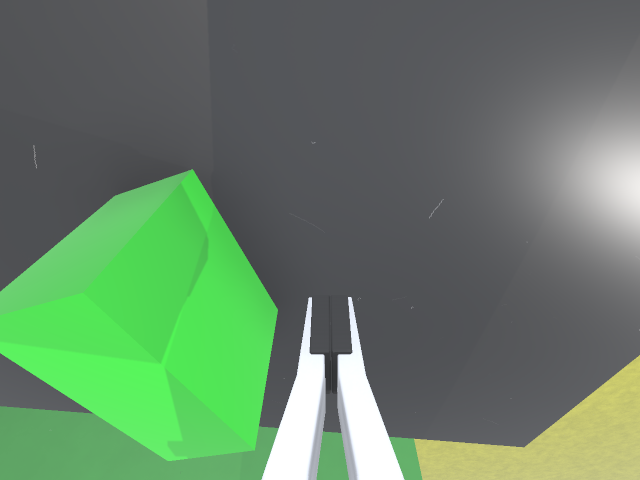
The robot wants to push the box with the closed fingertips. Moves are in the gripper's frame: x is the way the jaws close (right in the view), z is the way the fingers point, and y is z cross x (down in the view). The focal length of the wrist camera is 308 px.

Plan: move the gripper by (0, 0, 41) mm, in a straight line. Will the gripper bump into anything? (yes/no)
no
